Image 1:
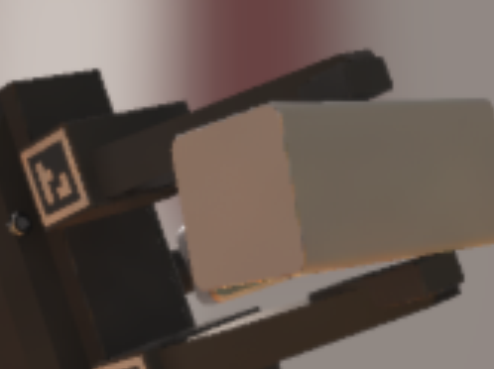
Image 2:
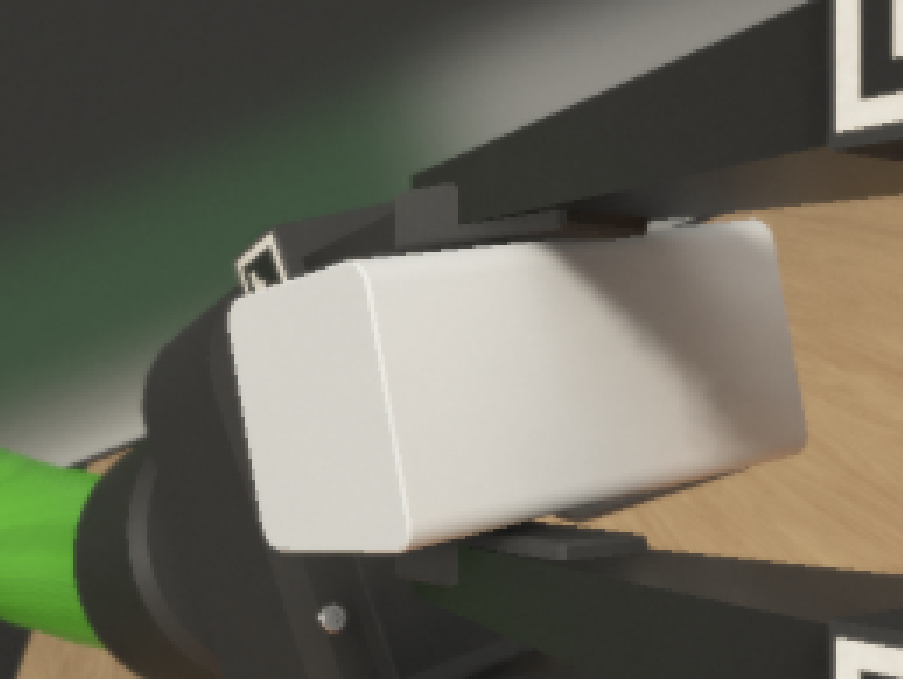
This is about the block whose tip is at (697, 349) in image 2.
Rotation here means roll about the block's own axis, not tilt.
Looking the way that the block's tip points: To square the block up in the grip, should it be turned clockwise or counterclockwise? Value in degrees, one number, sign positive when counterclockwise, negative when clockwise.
-6.0
